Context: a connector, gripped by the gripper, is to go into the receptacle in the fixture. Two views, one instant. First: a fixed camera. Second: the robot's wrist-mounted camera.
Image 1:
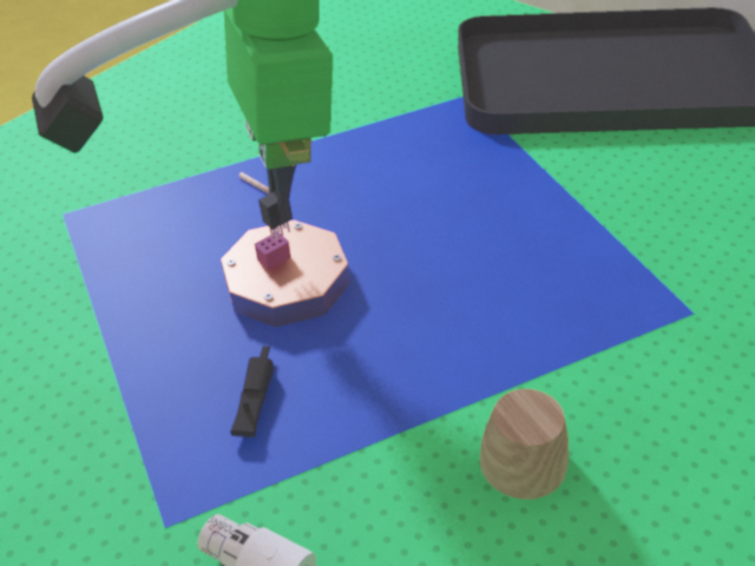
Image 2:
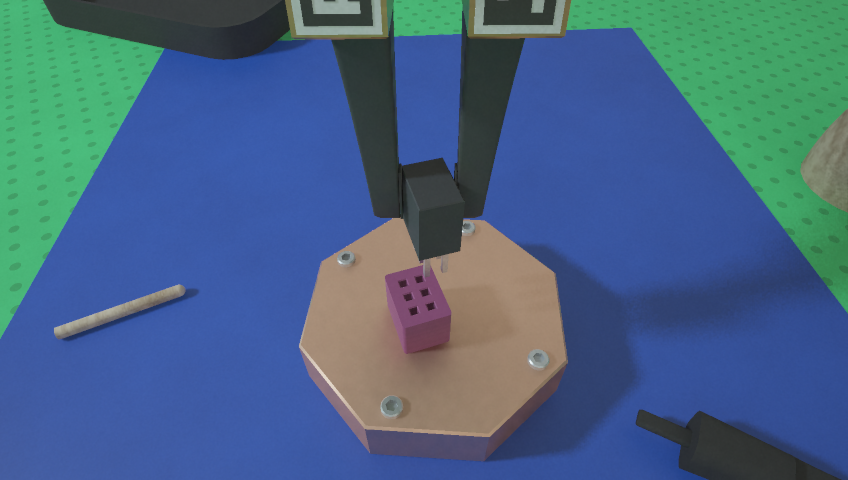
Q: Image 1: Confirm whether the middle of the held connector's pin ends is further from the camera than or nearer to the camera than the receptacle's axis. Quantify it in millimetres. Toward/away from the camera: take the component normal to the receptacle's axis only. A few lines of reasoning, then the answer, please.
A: Image 1: tip at (280, 233), receptacle at (271, 242)
Image 2: tip at (429, 258), receptacle at (417, 294)
Let g be the gap along the axis, d the offset away from image 1's camera, and s the offset to the right in image 1
s ≈ 6.7 mm
In image 1 it looks 4.8 mm out along the axis: 0.77 g + 0.64 d = 4.8
In image 2 it looks 3.8 mm across the axis (right is positive): -0.98 d + 0.21 s = 3.8
Solving: g = 8.3 mm, d = -2.4 mm
So: Nearer, 2.4 mm
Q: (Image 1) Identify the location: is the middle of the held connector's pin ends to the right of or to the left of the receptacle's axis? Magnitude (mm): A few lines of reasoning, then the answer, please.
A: Tip at (280, 233), receptacle at (271, 242)
Gap along the axis ≈ 8.5 mm
Pushed straight in, it lands at (282, 243)
Its miss has a component of 10.3 px to the right
Scale that way ≈ 1.53 px/mm
Offset = 10.3 / 1.53 = 6.7 mm
So: Right, 6.7 mm
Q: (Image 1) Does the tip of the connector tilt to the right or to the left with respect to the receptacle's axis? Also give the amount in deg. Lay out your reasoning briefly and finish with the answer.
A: Tip at (280, 233)
20 mm back along its center line: (275, 209)
If it were straight, that would be at (276, 209)
The difference has a component of 1.0 px to the left
At about 1.59 px/mm, that's 1.0 / 1.59 = 0.6 mm
Its back end leans asin(0.6 / 20) = 2° that way, so its tip points to the right
So: Right, 2°
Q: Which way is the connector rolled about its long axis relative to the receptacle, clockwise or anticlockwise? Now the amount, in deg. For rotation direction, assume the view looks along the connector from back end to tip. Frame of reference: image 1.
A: Clockwise, 2°
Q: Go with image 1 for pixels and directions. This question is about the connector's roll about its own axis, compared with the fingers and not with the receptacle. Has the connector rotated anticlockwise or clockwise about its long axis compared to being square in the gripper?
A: Anticlockwise
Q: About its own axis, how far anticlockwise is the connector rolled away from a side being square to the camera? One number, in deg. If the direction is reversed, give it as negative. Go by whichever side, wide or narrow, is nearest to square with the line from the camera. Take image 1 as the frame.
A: 26
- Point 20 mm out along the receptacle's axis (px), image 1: (267, 218)
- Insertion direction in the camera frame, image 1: [0.04, 0.73, 0.69]
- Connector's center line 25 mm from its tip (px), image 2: (431, 196)
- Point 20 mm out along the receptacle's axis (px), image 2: (416, 248)
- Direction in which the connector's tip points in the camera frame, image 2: [0.00, 0.65, 0.76]
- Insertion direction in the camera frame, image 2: [0.00, 0.68, 0.74]
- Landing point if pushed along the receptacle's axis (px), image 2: (429, 277)
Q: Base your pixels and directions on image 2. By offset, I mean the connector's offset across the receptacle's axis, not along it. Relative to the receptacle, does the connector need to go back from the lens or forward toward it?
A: Forward toward the lens, 6.1 mm.
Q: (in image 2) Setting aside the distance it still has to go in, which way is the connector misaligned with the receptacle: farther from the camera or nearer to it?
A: Farther
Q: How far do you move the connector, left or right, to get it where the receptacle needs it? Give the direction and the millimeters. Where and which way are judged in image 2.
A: 3.7 mm left
